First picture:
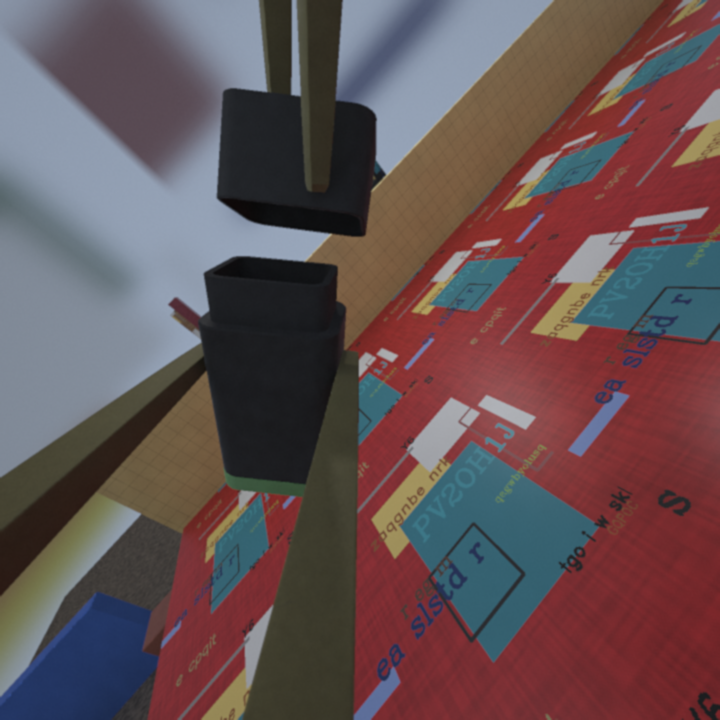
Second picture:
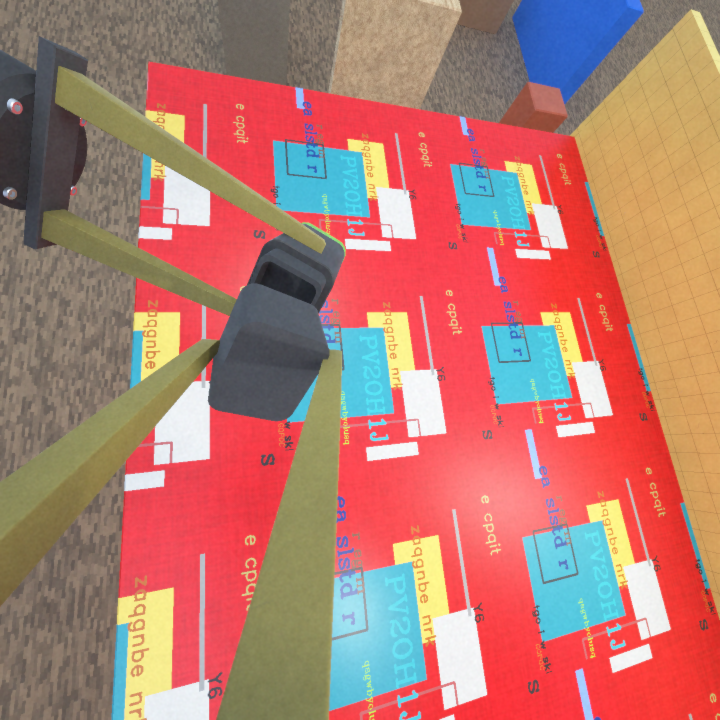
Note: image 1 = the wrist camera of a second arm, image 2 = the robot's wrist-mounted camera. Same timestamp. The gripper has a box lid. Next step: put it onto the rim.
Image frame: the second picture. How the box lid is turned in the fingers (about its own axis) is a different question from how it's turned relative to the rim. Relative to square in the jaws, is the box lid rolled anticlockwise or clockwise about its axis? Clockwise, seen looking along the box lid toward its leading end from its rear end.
Clockwise
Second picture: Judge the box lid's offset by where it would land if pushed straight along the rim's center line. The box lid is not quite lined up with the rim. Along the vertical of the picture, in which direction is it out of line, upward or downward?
Downward
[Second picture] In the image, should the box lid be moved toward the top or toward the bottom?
Top
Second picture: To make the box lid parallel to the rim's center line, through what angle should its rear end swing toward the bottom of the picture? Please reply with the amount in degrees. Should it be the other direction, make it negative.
-12
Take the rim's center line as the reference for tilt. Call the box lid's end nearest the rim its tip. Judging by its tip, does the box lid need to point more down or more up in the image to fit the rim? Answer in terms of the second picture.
down
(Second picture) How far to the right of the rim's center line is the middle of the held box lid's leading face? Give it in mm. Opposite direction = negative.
-1.4
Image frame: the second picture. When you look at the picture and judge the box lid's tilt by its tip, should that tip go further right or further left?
The tip should go further right.
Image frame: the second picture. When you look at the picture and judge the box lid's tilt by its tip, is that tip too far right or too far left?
The tip is too far left.
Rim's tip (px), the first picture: (276, 269)
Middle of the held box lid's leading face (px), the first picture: (298, 219)
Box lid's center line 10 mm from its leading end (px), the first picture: (302, 186)
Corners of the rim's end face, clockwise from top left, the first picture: (197, 275), (236, 254), (339, 264), (327, 288)
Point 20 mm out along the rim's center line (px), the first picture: (273, 203)
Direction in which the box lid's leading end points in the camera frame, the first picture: [-0.13, 0.98, 0.16]
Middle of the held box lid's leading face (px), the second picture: (266, 335)
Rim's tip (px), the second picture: (276, 306)
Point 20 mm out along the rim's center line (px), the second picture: (263, 323)
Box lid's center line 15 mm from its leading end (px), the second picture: (267, 358)
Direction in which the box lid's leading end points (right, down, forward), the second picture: [-0.25, -0.63, 0.74]
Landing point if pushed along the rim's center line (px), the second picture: (275, 321)
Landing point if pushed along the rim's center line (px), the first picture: (299, 269)
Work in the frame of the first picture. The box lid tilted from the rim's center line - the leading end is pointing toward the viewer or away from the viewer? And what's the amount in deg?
19° toward
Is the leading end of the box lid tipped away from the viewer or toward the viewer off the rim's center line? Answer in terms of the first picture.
Toward
